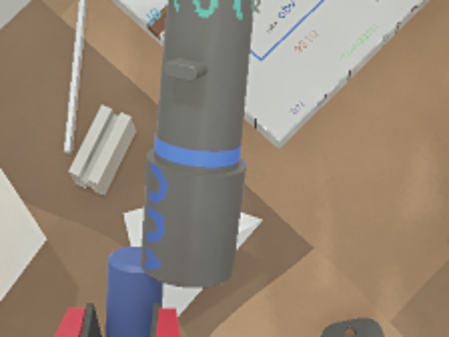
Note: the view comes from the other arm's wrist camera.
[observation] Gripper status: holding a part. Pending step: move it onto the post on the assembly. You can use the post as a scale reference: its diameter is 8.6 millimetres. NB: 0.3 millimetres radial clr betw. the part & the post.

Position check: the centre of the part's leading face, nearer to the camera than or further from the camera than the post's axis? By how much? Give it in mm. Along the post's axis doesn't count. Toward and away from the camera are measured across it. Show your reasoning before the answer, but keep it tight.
Leading end at (187, 267), post at (137, 256)
Gap along the axis ≈ 0.9 mm
Pushed straight on, it lands at (186, 273)
Its miss has a component of 13.1 px nearer to the camera
Scale that way ≈ 2.88 px/mm
Offset = 13.1 / 2.88 = 4.5 mm
=> 4.5 mm nearer

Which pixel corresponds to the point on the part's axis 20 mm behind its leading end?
(199, 130)

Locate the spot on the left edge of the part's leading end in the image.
(140, 264)

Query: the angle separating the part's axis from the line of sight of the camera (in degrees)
65
